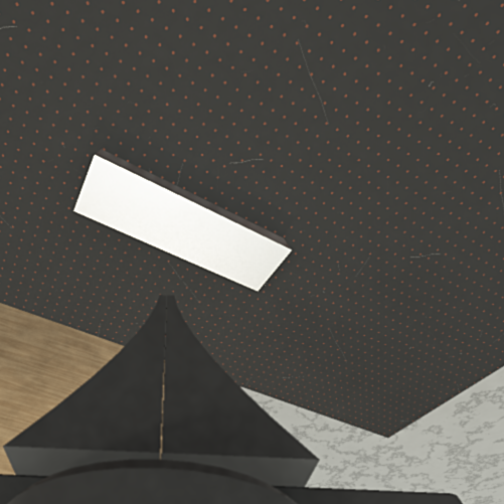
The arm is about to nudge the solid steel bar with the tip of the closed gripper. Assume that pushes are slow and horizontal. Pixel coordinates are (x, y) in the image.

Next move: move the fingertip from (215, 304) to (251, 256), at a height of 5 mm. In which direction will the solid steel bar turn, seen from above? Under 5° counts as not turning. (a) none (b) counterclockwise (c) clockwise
b
